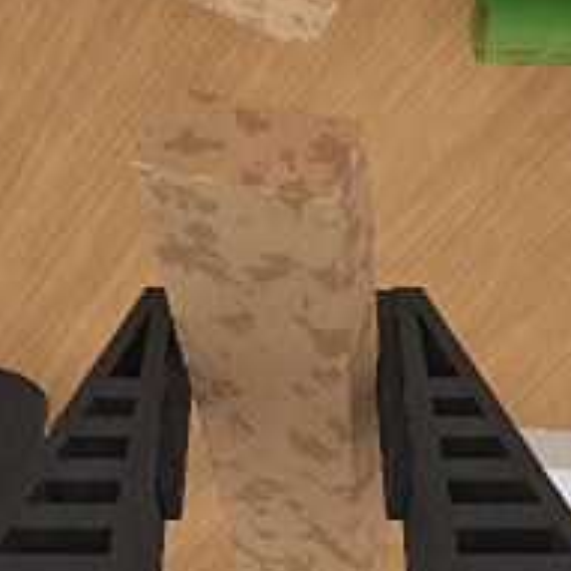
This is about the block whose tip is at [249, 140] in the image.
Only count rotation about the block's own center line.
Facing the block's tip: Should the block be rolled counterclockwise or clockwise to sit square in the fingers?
counterclockwise
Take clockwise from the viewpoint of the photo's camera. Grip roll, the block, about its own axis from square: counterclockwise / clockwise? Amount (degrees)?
20.7° clockwise
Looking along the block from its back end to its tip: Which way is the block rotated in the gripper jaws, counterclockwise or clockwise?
counterclockwise
